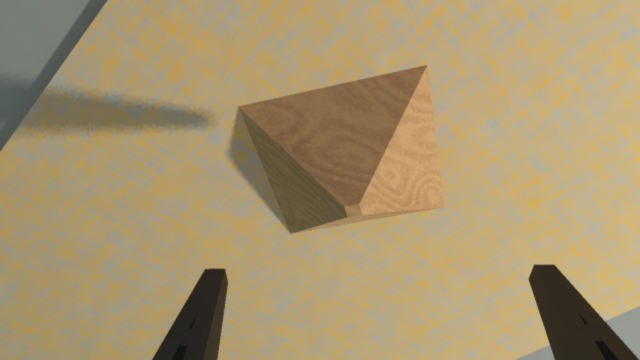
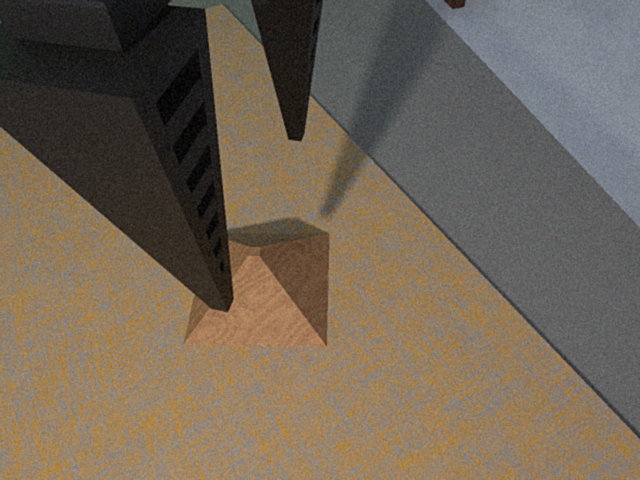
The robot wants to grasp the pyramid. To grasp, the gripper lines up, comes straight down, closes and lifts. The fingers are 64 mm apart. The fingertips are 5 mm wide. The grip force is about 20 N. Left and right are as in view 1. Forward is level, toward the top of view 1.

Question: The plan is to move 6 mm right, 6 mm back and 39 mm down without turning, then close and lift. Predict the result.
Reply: It slips out of the fingers as they lift.
